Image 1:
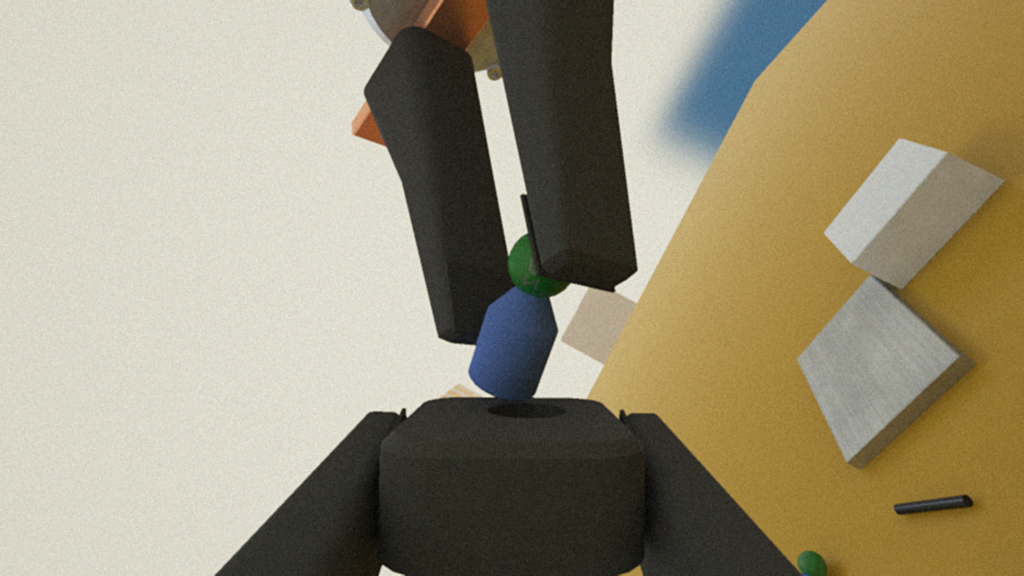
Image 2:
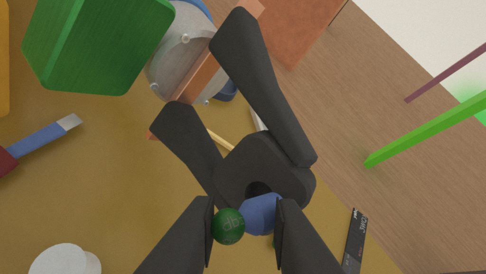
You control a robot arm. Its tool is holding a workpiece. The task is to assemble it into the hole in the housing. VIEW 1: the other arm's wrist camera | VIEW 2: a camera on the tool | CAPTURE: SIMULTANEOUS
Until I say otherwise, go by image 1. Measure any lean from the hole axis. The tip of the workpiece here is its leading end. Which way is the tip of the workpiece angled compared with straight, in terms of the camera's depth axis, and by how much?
Away from the camera, 20.7°
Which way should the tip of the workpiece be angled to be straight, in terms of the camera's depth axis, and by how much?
Toward the camera, 20.7°
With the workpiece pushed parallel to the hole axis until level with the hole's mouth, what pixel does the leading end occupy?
(501,402)
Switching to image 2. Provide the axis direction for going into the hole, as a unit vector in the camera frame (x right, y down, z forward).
[0.39, -0.12, 0.91]
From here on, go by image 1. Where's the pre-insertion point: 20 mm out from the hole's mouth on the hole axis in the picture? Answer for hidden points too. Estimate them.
(527,292)
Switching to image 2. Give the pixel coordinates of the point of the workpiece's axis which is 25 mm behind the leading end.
(225,227)
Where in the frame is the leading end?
(276,208)
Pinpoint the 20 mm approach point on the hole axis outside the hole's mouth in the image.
(239,216)
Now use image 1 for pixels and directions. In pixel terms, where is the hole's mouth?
(526,410)
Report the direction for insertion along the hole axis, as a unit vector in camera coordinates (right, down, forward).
[-0.01, 1.00, -0.06]
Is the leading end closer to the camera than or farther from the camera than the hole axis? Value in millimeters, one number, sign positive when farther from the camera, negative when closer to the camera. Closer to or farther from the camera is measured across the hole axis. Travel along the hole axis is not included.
8.0
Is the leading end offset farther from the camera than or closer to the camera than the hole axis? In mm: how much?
Farther, 8.0 mm
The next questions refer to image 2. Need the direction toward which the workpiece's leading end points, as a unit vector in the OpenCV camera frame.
[0.76, -0.06, 0.64]
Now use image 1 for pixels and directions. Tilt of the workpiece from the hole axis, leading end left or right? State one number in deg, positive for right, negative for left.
-17.0
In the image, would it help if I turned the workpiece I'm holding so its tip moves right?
Yes
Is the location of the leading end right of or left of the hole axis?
Left
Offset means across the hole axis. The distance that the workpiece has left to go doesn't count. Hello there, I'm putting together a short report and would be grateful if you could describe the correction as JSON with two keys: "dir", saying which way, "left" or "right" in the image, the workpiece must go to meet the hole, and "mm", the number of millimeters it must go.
{"dir": "right", "mm": 4.5}
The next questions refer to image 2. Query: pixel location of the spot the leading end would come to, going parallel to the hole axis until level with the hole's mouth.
(278,205)
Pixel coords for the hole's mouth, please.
(258,196)
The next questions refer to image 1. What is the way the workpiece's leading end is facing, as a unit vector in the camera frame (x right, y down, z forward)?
[-0.31, 0.91, 0.28]
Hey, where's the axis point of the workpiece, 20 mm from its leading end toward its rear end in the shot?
(535,283)
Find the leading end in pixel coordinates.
(501,381)
